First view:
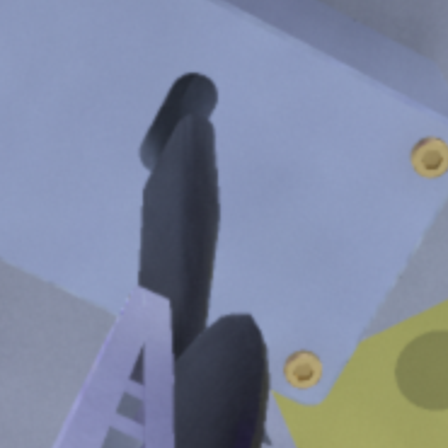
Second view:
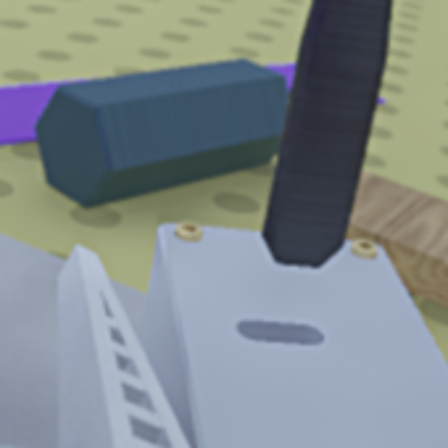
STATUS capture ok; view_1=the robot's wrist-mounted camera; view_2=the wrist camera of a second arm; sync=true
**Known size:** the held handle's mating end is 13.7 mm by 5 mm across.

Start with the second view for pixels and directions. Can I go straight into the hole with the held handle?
Yes. It's lined up and straight, so guide it straight in.
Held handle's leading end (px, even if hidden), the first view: (178, 153)
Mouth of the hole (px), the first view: (178, 124)
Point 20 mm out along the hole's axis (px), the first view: (178, 169)
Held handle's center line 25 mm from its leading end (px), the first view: (178, 217)
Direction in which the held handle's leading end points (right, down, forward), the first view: [0.00, -0.41, 0.91]
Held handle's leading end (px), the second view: (297, 262)
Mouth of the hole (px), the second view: (280, 332)
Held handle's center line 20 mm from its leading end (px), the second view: (323, 146)
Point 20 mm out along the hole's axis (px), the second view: (306, 223)
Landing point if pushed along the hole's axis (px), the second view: (280, 332)
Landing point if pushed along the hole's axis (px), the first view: (178, 124)
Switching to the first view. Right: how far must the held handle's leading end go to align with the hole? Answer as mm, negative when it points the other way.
0
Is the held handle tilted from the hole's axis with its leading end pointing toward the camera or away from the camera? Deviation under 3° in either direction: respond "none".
none
